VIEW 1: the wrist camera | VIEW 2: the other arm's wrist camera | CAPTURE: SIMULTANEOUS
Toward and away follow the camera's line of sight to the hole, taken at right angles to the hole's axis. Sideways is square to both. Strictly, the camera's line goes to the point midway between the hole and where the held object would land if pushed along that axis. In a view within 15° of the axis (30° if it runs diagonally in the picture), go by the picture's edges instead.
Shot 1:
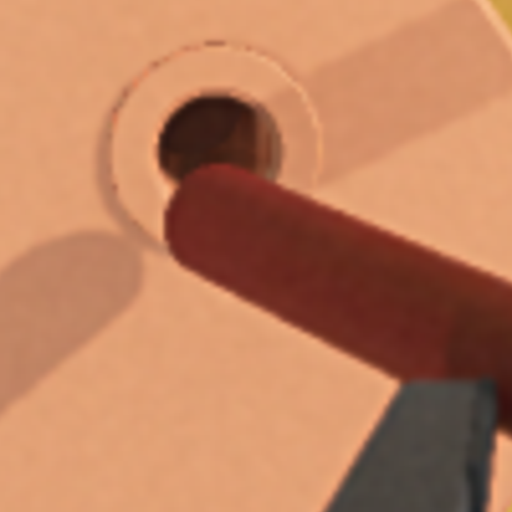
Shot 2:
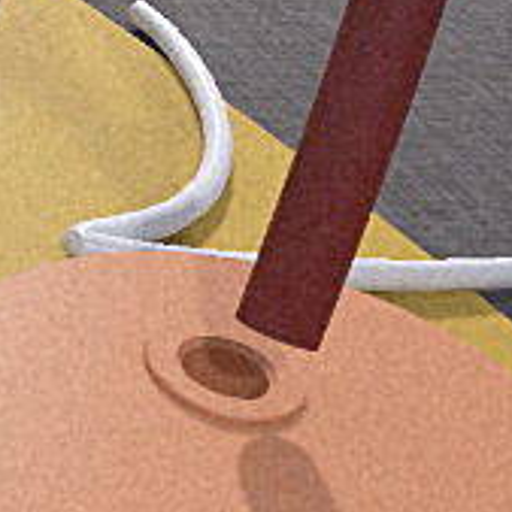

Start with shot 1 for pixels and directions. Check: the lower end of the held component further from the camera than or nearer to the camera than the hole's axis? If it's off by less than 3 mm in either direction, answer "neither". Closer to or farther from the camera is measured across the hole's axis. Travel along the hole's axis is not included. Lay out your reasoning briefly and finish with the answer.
Shot 1: tip at (215, 220), hole at (215, 153)
Shot 2: tip at (276, 332), hole at (227, 366)
Let g be the gap along the axis, d the offset away from shot 1's camera, and s the offset to the right in shot 1
s ≈ -3.2 mm
In shot 1 it looks 6.2 mm out along the axis: 0.25 g + 0.97 d + 0.02 s = 6.2
In shot 2 it looks 6.5 mm out along the axis: 0.86 g + 0.11 d + 0.5 s = 6.5
Solving: g = 8.9 mm, d = 4.2 mm
So: further
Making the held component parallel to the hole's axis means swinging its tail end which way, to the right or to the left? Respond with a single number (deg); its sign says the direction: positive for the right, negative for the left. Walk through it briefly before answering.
Tip at (215, 220)
50 mm back along its center line: (468, 339)
If it were straight, that would be at (285, 370)
The difference has a component of 179.3 px to the right
At about 11.68 px/mm, that's 179.3 / 11.68 = 15.4 mm
Its tail end leans asin(15.4 / 50) = 18° that way, so its tip points to the left
So: -18
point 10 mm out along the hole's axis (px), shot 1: (226, 175)
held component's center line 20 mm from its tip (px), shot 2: (330, 191)
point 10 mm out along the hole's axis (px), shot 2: (247, 305)
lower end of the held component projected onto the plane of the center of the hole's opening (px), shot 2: (258, 386)
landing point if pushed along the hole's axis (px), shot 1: (206, 199)
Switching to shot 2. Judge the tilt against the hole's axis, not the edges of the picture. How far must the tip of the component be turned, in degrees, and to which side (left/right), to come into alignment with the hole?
3 degrees, right
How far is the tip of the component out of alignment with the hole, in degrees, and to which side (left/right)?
3 degrees, left
